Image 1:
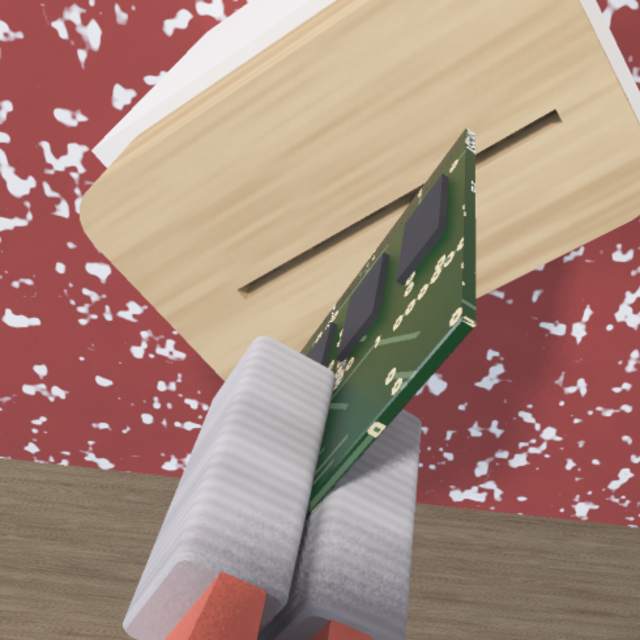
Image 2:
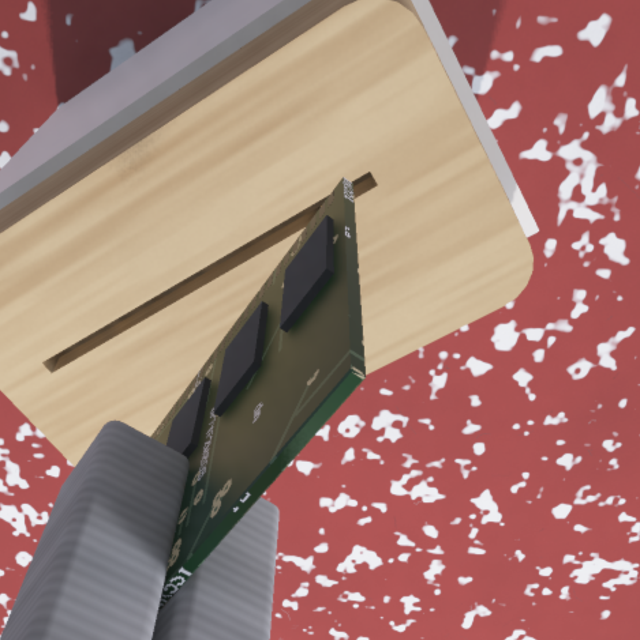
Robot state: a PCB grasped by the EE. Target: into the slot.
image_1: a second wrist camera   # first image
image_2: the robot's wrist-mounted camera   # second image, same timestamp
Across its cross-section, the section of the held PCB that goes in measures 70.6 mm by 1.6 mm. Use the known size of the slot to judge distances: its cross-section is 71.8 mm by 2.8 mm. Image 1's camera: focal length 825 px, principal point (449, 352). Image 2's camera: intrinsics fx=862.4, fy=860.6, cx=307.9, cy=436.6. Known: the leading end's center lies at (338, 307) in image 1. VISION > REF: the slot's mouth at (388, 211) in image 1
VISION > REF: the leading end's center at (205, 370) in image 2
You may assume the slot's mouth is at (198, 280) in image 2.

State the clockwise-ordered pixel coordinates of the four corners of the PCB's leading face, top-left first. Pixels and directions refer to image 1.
(459, 135), (469, 141), (245, 440), (237, 436)

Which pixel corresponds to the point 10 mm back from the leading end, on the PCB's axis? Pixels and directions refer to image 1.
(329, 344)

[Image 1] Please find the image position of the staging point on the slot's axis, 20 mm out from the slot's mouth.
(378, 264)

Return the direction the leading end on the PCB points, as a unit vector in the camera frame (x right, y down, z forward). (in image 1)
[0.02, -0.58, 0.81]

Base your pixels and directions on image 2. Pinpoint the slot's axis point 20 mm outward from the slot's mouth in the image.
(182, 334)

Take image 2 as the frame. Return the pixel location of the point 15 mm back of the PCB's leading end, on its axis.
(192, 429)

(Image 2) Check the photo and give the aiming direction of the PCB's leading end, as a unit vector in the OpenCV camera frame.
[0.02, -0.59, 0.81]

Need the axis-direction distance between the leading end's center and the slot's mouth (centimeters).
3.23 cm

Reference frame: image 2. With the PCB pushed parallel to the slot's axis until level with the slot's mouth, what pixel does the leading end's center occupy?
(226, 276)

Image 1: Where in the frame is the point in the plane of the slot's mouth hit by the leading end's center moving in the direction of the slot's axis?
(361, 215)

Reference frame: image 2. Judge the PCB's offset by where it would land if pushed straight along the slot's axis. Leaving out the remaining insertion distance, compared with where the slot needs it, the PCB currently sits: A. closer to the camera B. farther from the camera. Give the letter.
A

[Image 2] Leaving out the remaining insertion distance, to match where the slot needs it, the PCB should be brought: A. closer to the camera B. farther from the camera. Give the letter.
B

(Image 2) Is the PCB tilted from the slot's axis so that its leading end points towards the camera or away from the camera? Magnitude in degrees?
0°

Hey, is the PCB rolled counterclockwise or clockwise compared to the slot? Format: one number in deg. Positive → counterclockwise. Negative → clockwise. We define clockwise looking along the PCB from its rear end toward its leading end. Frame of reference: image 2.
23

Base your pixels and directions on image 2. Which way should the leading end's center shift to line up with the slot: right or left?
Left

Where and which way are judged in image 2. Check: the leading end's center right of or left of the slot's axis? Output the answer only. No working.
Right
